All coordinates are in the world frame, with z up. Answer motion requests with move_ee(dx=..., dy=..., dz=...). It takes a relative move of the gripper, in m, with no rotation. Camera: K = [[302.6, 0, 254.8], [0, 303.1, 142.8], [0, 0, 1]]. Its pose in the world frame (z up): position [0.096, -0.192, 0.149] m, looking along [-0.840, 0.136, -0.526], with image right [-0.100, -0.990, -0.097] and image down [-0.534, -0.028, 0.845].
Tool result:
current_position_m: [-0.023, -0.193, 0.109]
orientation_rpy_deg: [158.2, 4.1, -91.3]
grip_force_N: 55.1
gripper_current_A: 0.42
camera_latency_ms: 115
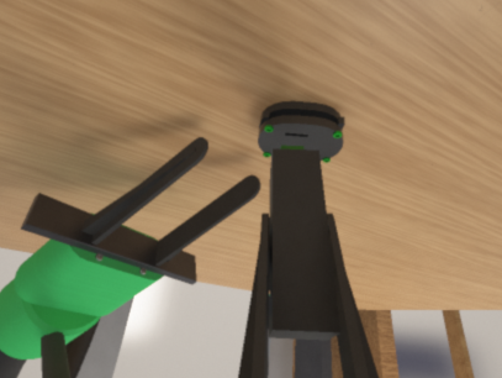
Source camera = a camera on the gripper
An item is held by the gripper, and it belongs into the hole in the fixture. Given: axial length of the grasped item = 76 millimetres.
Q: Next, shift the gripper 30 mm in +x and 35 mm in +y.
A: move_ee(dx=0.030, dy=0.035, dz=0.000)
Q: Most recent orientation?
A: [158.2, 4.1, -91.3]
